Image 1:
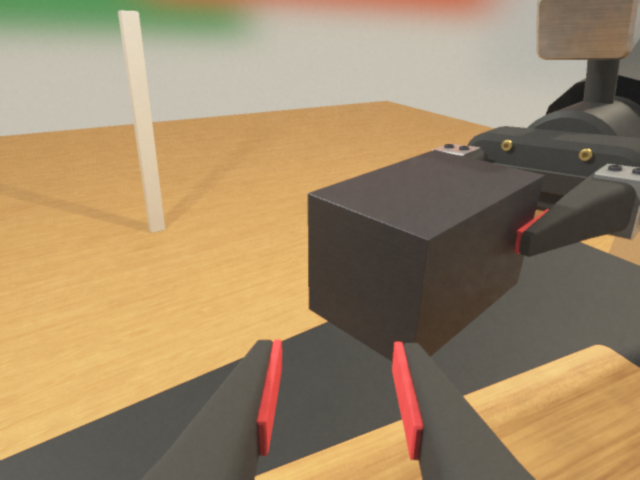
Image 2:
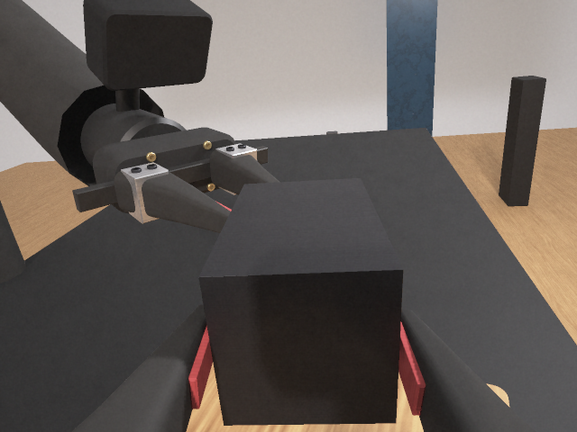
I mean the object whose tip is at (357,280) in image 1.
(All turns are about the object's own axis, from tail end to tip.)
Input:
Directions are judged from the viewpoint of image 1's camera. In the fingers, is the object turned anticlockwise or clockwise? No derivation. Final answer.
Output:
Clockwise
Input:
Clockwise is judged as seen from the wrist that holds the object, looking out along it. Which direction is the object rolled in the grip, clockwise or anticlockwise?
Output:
Anticlockwise
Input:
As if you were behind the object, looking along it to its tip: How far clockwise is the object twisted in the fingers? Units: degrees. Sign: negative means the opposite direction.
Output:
-4
